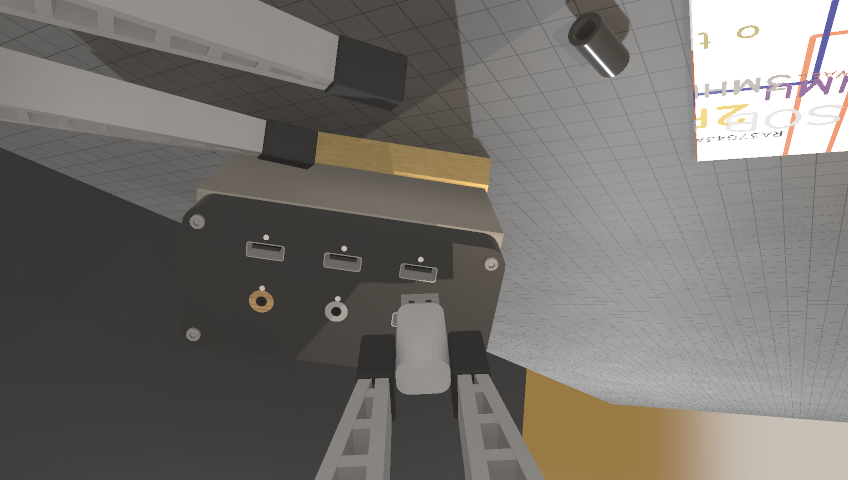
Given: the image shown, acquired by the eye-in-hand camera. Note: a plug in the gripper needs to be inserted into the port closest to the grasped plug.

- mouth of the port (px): (418, 272)
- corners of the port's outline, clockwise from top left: (401, 263), (436, 268), (434, 281), (399, 277)
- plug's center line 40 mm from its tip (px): (422, 367)
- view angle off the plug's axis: 26°
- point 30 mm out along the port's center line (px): (419, 311)
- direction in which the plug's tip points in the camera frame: [-0.02, -0.36, 0.93]
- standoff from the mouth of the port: 23 mm
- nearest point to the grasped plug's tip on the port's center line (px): (419, 302)
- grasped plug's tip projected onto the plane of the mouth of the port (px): (418, 270)
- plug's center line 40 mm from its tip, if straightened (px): (422, 367)
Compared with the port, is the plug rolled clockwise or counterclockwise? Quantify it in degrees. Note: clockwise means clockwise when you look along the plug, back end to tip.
counterclockwise, 11°
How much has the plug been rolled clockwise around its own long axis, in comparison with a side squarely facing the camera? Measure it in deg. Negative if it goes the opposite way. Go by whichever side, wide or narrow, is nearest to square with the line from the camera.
0
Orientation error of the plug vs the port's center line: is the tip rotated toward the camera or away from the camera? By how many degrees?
0°
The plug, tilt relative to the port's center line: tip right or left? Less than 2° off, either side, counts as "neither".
neither
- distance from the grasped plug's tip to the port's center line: 1 mm
